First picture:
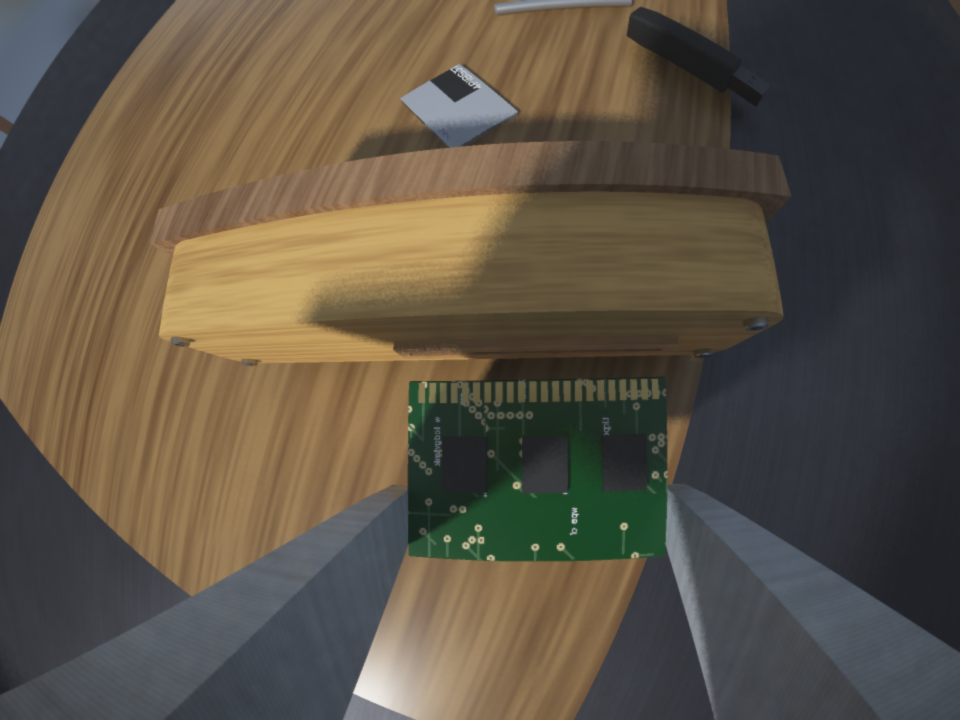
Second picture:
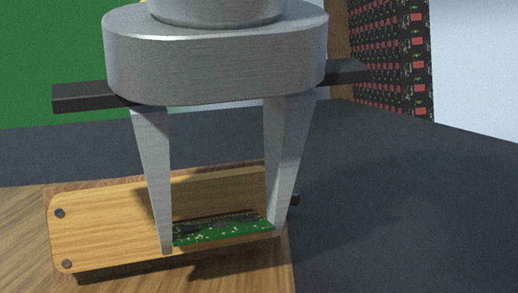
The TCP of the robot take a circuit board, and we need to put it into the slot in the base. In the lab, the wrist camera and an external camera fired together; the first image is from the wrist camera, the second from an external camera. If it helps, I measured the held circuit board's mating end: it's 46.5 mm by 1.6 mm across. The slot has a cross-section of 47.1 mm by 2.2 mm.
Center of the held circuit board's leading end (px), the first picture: [537, 379]
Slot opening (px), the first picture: [536, 352]
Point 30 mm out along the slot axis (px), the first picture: [537, 519]
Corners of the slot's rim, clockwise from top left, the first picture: [408, 353], [664, 348], [661, 350], [411, 355]
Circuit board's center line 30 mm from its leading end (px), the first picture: [536, 547]
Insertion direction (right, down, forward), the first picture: [0.00, -0.98, 0.17]
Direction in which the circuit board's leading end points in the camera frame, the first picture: [0.00, -0.99, 0.17]
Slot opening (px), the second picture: [208, 217]
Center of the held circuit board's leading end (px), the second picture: [210, 219]
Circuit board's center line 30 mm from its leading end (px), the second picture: [224, 235]
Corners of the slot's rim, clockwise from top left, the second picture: [161, 222], [252, 208], [252, 212], [161, 227]
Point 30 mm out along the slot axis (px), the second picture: [221, 232]
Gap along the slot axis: 5.1 mm
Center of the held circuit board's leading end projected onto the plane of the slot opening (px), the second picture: [208, 217]
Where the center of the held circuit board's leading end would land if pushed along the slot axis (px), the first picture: [536, 351]
